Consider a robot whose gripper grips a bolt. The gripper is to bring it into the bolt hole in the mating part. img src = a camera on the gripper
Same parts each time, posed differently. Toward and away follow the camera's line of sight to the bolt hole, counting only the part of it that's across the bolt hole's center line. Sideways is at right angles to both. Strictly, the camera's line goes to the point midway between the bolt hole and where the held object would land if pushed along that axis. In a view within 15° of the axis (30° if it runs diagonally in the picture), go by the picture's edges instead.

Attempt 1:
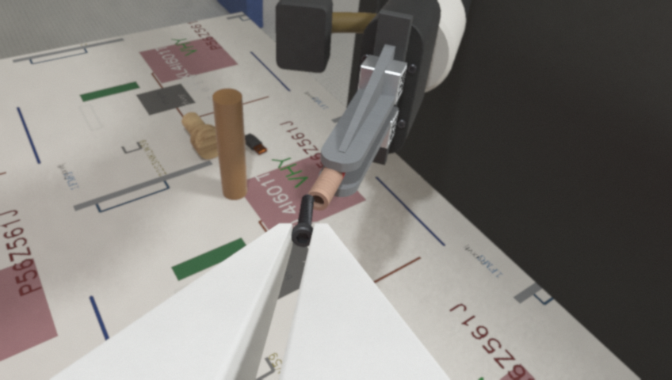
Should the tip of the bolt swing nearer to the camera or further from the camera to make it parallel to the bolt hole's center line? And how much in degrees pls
nearer, 18 degrees

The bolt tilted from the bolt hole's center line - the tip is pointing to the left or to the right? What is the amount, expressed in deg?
left, 11 degrees

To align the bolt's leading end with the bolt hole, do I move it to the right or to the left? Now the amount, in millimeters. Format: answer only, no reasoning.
right, 3.5 mm

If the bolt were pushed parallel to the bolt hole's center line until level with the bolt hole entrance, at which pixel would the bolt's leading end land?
[312, 192]

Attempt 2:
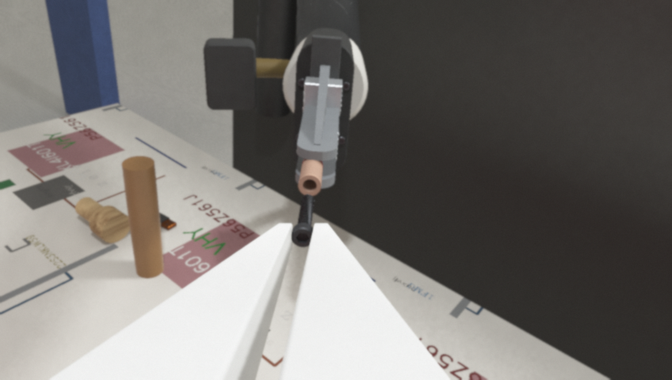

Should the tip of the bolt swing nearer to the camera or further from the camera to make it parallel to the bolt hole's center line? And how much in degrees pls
0 degrees

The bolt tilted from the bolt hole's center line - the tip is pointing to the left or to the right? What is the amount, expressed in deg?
0 degrees

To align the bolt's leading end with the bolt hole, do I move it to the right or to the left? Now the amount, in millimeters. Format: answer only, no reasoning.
0.0 mm

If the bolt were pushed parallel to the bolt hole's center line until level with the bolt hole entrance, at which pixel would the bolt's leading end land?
[309, 185]

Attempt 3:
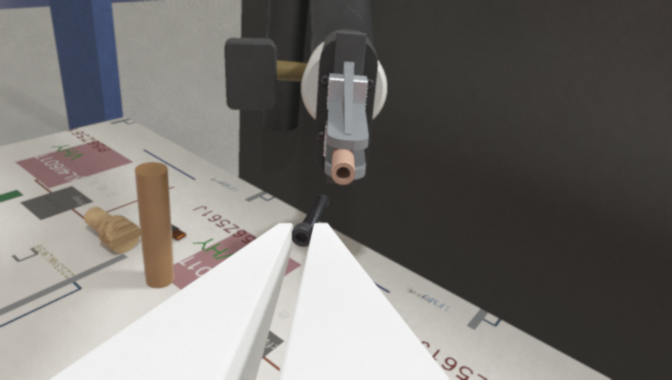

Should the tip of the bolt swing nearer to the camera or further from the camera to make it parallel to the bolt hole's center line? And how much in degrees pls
further, 3 degrees

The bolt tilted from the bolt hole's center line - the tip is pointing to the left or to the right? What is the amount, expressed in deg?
right, 12 degrees

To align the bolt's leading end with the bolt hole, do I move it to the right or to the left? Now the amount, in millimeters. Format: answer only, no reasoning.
right, 7.5 mm

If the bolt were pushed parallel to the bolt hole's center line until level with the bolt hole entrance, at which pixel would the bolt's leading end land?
[323, 191]

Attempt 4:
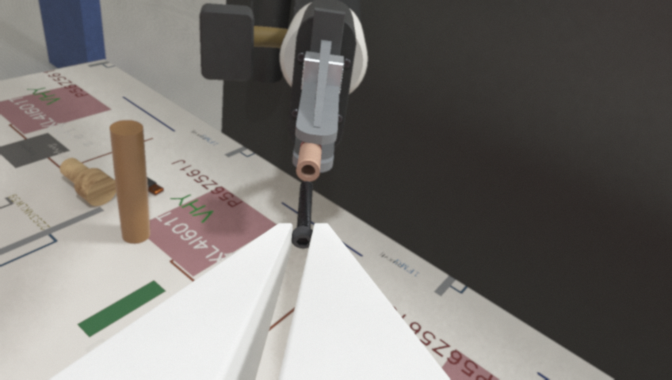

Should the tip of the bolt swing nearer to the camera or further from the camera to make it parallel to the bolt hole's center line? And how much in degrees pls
further, 12 degrees

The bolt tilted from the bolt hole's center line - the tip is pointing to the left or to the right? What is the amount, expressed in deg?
left, 2 degrees

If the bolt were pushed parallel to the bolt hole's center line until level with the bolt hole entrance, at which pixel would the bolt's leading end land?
[308, 171]

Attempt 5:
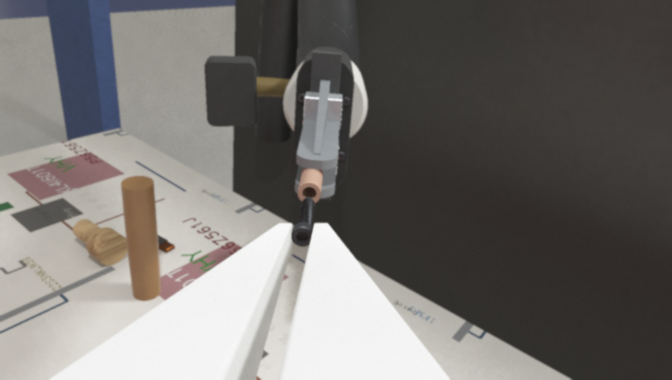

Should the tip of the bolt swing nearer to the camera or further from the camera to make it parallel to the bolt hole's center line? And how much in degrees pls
0 degrees

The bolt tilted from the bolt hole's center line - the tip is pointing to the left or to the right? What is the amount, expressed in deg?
0 degrees

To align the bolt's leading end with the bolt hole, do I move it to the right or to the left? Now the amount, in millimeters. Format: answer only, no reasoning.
left, 0.2 mm

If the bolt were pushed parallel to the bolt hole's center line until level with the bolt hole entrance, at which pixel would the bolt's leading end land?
[309, 193]

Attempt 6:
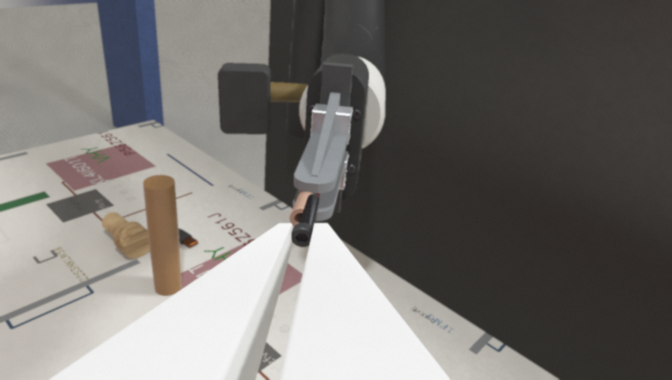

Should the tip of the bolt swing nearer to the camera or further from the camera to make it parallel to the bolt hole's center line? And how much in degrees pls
further, 2 degrees

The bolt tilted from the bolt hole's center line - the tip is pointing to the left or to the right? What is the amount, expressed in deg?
left, 1 degree

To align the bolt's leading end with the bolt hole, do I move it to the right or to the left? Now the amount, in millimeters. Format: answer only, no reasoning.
left, 2.0 mm

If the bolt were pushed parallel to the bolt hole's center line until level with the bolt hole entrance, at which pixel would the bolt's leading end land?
[314, 197]

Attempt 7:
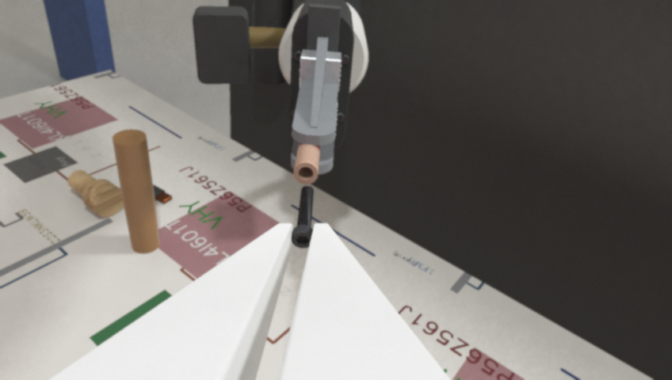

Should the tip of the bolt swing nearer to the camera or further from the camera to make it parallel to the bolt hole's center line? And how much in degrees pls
further, 6 degrees

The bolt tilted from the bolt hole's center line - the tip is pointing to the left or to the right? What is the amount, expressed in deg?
left, 1 degree

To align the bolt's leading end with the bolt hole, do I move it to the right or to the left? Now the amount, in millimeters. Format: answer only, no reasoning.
left, 1.5 mm

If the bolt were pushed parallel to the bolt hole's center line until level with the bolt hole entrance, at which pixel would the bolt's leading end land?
[307, 186]

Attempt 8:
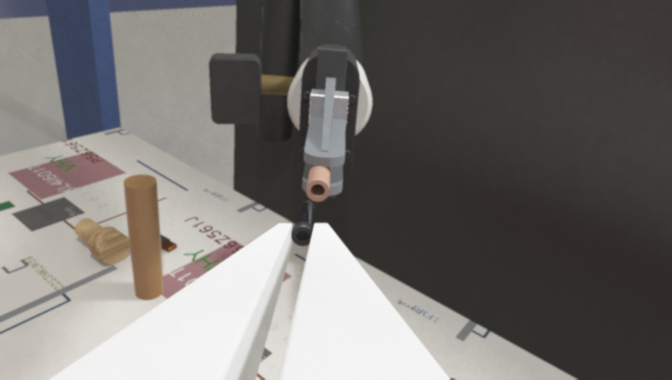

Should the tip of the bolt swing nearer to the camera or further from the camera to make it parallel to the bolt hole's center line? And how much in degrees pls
nearer, 4 degrees

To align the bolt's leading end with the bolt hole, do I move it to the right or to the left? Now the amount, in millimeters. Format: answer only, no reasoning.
right, 3.0 mm

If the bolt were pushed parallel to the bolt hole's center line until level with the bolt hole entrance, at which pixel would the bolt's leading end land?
[309, 198]
